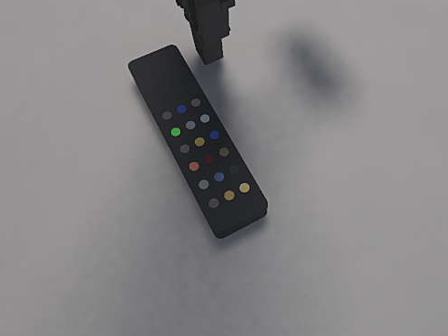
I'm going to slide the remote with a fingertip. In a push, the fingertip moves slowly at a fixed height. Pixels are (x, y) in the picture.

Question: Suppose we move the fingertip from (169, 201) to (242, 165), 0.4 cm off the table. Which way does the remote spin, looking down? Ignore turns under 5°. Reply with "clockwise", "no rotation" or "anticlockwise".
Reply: anticlockwise
